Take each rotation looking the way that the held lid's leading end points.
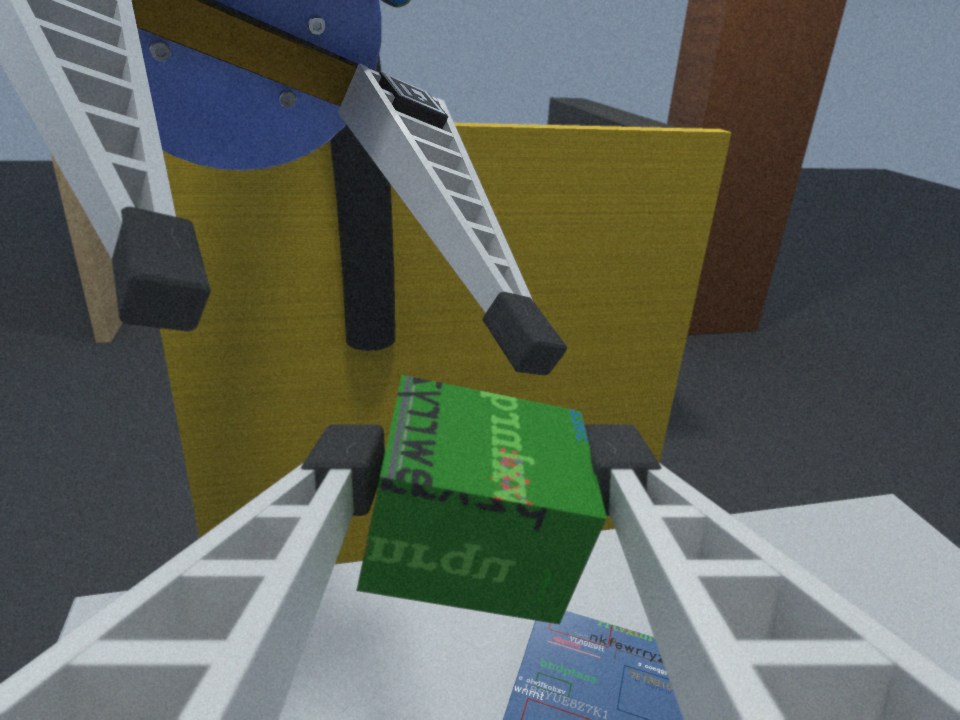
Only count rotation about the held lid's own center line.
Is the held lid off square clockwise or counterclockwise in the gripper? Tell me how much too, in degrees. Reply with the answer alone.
Clockwise, 14 degrees
